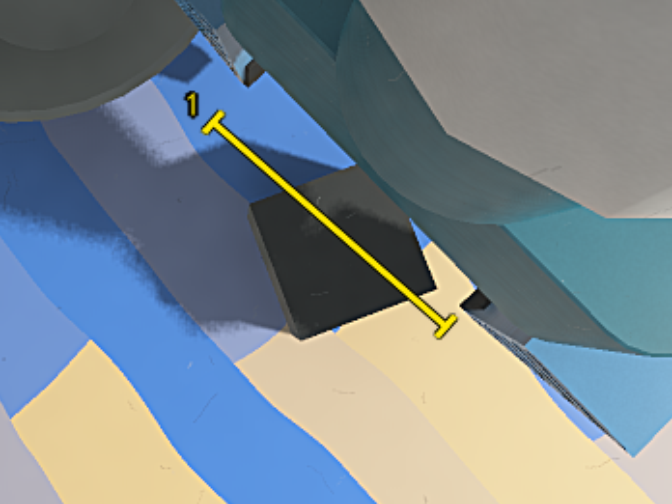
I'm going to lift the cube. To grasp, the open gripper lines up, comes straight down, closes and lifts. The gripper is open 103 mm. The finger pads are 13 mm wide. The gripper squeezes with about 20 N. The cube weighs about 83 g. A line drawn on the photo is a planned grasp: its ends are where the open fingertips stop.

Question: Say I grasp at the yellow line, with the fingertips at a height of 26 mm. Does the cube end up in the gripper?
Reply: Yes.
